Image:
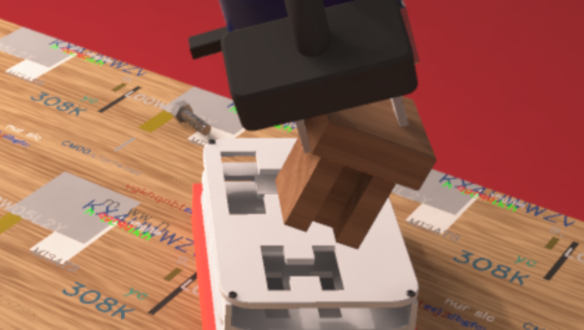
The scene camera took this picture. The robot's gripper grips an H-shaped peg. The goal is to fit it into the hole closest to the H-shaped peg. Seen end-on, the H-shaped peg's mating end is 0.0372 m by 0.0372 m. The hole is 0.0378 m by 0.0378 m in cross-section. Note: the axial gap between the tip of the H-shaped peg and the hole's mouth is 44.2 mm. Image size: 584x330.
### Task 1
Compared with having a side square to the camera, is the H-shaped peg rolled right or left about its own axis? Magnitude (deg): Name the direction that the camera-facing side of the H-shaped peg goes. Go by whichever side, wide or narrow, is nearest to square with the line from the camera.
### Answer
Right, 23°

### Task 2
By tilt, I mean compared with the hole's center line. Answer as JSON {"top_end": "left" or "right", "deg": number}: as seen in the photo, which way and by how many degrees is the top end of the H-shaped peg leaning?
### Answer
{"top_end": "right", "deg": 22}

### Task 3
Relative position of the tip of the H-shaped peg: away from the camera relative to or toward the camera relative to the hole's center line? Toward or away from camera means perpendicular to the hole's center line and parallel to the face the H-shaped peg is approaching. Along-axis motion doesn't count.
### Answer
Toward

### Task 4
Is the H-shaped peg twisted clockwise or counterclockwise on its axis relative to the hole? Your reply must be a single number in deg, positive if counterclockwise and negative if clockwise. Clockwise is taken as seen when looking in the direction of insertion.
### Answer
0

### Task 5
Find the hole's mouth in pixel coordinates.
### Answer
(302, 267)

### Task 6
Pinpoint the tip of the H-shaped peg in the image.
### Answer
(315, 214)

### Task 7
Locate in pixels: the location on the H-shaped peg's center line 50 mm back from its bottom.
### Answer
(364, 127)

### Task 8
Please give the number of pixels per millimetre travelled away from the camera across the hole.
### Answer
1.2

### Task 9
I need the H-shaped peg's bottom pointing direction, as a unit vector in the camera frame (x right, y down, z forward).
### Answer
[-0.39, 0.83, 0.40]

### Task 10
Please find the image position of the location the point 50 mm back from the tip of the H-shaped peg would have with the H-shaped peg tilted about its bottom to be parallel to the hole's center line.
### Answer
(322, 119)

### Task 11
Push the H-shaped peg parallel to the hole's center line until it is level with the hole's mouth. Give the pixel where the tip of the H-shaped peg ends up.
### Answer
(309, 292)
